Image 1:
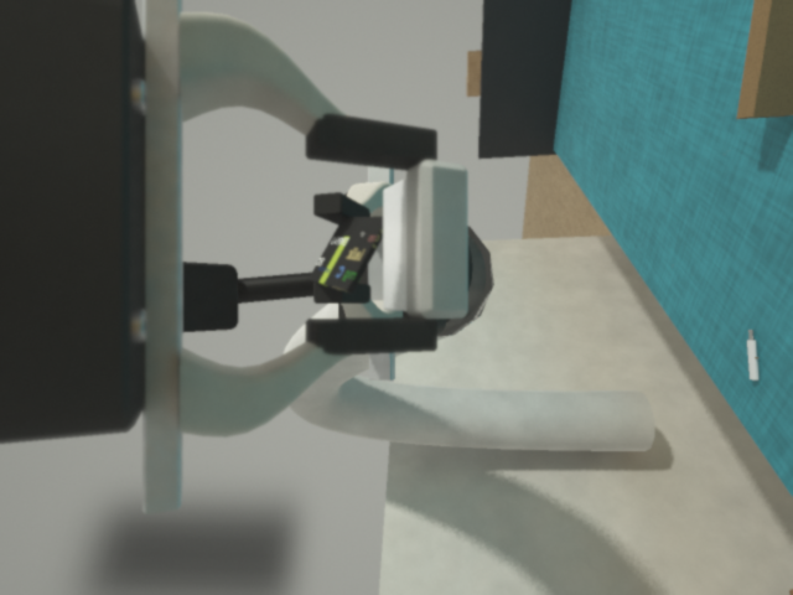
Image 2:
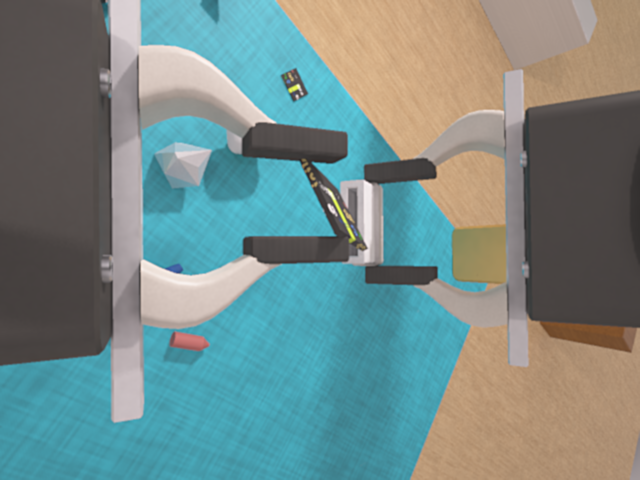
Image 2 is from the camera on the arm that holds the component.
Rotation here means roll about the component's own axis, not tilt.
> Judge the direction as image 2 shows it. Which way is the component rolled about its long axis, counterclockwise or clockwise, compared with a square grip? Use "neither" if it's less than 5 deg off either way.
Counterclockwise
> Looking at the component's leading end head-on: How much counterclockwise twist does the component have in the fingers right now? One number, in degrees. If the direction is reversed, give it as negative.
-27.8
